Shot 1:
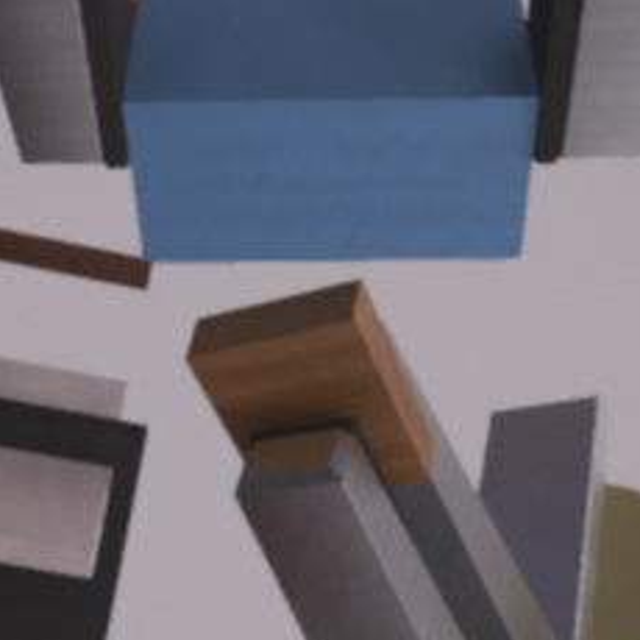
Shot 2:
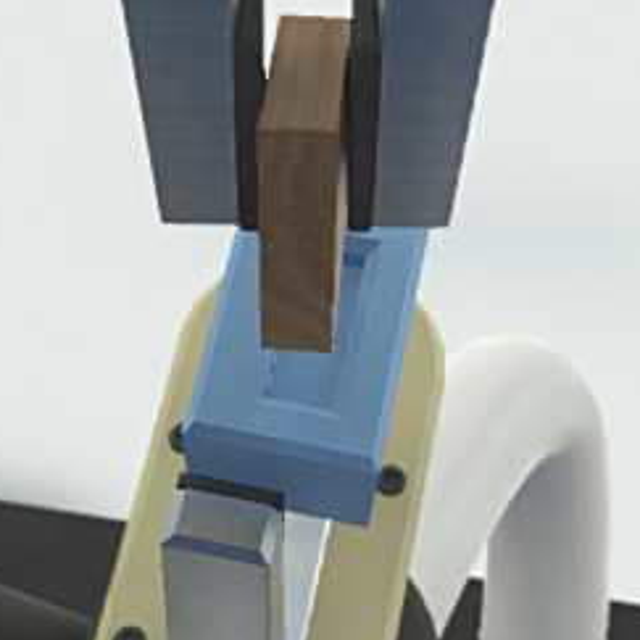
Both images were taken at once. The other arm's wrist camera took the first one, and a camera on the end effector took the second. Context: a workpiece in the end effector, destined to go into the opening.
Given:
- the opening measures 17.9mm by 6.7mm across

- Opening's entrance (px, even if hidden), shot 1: [323, 193]
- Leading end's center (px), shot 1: [271, 317]
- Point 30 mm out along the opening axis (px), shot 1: [326, 434]
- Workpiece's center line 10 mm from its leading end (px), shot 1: [311, 395]
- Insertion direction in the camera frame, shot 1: [-0.02, -0.67, -0.74]
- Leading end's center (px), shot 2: [304, 289]
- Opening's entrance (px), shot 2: [316, 318]
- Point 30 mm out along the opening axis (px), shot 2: [331, 131]
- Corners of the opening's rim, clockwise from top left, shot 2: [302, 236], [367, 249], [332, 404], [264, 390]
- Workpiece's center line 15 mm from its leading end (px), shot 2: [306, 141]
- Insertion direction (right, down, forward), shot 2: [-0.04, 0.36, 0.93]
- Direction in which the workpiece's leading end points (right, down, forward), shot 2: [-0.02, 0.68, 0.73]
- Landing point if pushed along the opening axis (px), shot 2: [300, 361]
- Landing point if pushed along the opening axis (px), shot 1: [266, 197]

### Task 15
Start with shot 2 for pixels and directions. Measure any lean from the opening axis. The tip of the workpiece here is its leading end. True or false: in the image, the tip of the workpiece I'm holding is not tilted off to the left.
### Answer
True

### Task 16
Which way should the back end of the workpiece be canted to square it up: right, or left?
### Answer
It should be canted right.

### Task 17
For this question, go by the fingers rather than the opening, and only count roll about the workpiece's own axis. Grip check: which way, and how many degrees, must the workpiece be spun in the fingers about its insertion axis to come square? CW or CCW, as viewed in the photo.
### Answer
CCW 4.3°

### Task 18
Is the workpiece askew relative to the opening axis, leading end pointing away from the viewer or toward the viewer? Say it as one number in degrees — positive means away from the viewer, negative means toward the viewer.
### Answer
-21.6

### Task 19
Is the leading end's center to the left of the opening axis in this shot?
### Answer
Yes

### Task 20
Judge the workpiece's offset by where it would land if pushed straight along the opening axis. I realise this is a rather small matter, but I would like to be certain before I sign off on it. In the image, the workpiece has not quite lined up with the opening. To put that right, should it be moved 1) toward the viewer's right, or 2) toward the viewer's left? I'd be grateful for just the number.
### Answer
1

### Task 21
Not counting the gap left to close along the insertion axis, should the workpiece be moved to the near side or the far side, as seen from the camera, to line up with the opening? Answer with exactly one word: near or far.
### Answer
far

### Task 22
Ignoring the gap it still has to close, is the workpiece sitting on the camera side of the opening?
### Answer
Yes

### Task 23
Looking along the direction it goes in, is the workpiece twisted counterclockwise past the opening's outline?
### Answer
Yes.

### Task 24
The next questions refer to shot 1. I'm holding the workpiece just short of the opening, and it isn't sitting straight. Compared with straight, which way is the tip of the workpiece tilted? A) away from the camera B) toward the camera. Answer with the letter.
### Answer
A

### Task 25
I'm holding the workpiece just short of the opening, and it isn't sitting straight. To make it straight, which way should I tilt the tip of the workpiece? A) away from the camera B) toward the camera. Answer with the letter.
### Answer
B
